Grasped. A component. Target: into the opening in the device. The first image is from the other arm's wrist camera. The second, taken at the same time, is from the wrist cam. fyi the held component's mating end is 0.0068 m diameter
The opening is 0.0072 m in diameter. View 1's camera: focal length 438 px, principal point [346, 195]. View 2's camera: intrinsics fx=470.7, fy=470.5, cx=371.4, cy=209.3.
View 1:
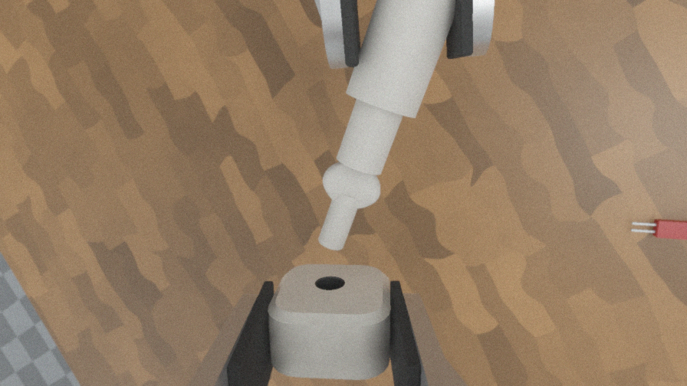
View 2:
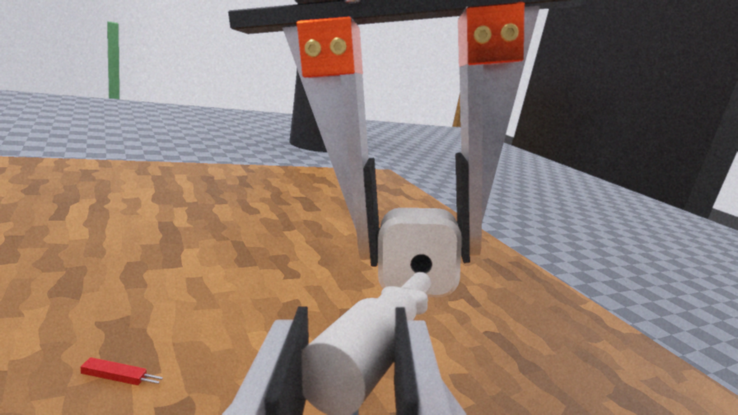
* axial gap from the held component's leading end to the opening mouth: 10.0 mm
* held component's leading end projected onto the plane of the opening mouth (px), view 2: [420, 271]
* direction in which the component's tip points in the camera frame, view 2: [0.41, -0.20, 0.89]
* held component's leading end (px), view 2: [421, 281]
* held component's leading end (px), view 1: [330, 243]
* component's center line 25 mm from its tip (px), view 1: [362, 155]
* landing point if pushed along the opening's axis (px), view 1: [331, 278]

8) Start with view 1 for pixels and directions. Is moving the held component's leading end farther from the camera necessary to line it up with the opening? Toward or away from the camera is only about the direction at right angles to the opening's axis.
no
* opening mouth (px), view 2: [421, 264]

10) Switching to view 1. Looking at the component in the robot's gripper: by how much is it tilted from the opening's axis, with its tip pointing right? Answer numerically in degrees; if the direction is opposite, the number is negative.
-19
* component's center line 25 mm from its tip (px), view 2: [394, 310]
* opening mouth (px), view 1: [329, 283]

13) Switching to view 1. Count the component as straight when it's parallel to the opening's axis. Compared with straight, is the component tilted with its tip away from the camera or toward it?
It's tilted with its tip away from the camera.

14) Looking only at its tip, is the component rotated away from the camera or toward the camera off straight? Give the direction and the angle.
Away from the camera, 3°
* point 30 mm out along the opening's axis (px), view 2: [423, 299]
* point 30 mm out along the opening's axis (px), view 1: [327, 170]
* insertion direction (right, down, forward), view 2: [0.08, -0.23, 0.97]
